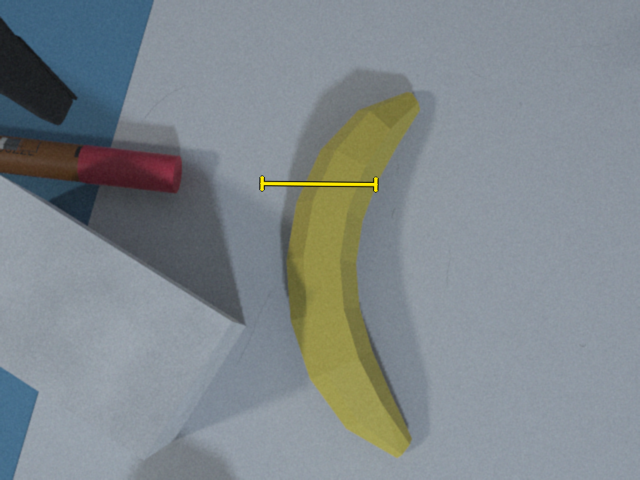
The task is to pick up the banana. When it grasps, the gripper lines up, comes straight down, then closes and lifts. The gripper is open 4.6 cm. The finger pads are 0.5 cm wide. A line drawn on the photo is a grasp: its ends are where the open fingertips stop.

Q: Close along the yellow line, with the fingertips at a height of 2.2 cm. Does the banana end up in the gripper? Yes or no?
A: No
